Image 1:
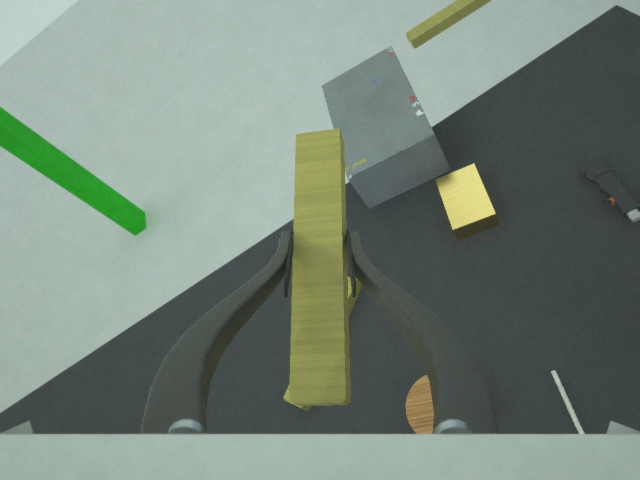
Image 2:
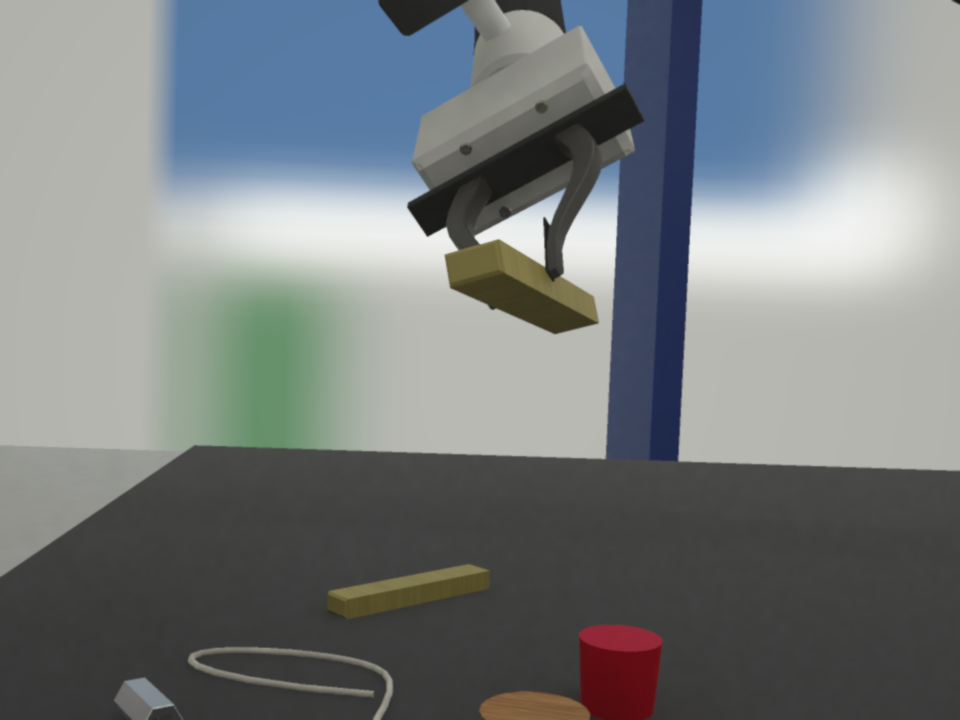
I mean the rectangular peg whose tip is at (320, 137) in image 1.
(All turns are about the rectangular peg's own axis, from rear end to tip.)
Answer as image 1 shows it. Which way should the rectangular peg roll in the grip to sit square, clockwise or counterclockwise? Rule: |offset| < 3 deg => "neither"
Clockwise

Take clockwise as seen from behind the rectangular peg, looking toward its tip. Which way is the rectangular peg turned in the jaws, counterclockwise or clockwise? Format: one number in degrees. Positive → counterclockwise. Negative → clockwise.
12

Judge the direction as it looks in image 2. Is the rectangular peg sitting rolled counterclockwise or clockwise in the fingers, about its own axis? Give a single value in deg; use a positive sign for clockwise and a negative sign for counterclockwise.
12

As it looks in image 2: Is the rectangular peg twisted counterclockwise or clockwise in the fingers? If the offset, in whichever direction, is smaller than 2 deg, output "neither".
Clockwise
